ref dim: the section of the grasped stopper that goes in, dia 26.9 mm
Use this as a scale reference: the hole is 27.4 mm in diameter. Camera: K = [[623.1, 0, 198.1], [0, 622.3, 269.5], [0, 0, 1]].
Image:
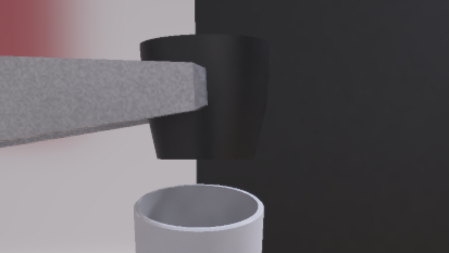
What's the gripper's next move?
Tilt the grasped stopper's rear end 15° nearer to the camera, pivoting on its leading end. Shift the grasped stopper 2 mm to the left and 1 mm nearer to the camera. Then push it straight in.

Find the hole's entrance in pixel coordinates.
(198, 204)

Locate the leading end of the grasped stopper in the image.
(206, 158)

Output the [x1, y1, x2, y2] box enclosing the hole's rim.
[138, 185, 258, 227]

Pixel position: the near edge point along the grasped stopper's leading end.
(206, 159)

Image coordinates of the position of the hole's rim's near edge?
(198, 227)

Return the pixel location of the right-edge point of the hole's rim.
(258, 204)

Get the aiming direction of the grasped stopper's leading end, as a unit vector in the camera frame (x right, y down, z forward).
[0.01, 0.98, 0.20]

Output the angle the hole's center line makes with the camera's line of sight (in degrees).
69

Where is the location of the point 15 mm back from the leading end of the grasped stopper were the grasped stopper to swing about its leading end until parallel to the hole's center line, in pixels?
(206, 89)

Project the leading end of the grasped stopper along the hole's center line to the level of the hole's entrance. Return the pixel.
(205, 202)
